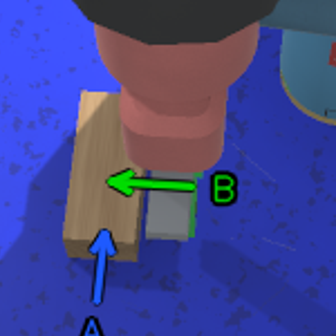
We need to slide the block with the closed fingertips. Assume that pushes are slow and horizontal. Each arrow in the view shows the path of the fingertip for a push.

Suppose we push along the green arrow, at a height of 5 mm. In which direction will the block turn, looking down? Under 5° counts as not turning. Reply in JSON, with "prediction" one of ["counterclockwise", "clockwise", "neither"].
{"prediction": "neither"}
